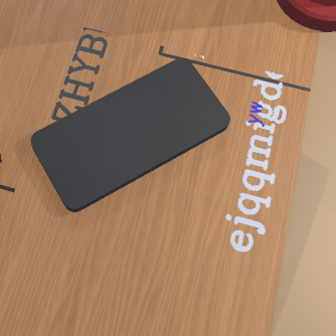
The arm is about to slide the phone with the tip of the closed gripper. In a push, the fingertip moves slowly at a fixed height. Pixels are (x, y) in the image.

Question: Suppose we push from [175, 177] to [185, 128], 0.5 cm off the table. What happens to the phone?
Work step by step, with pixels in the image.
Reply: In the image, it goes mostly up.
The center of mass is at [130, 131].
The push's line passes right of the center of mass.
Pushing up, right of the center of mass, turns it counterclockwise.
Answer: It slides, and turns counterclockwise by about 15° (seen from above).
